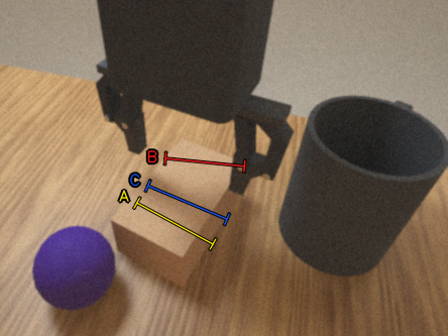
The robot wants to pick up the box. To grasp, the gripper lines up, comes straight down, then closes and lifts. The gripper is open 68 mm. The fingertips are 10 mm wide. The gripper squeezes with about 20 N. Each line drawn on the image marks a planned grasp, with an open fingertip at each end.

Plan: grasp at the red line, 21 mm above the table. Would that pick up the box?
No.
